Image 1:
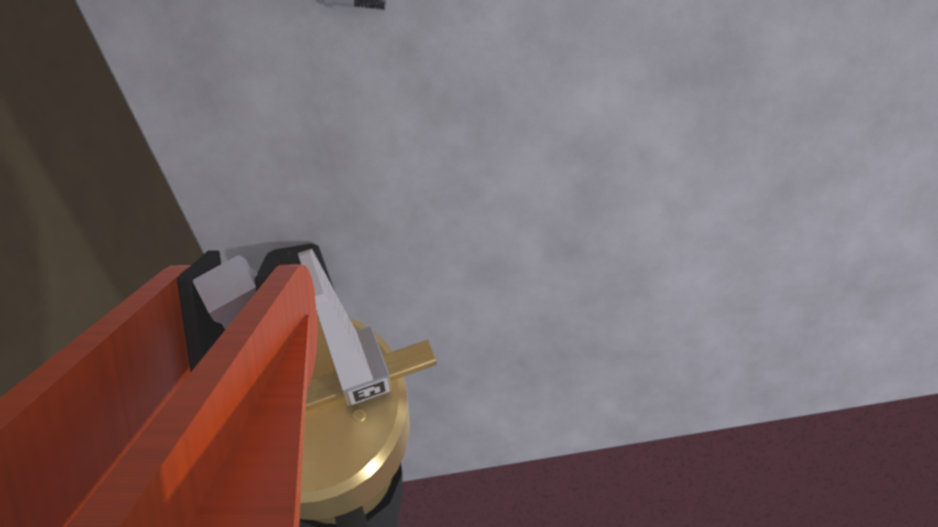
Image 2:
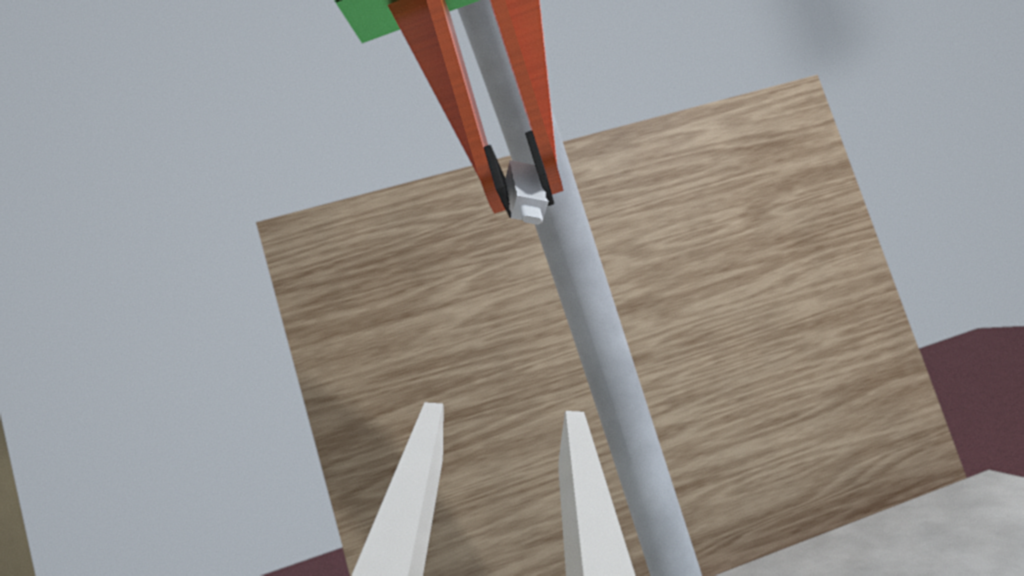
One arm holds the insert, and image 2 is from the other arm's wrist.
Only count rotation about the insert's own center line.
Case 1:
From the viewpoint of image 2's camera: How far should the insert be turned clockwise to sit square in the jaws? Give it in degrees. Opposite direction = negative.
-31.3
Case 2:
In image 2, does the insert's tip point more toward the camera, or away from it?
toward
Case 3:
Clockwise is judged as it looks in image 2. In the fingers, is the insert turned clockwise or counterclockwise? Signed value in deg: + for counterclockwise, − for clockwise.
-31.3
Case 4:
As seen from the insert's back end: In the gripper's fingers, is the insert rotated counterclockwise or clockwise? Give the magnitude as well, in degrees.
counterclockwise, 31.3°
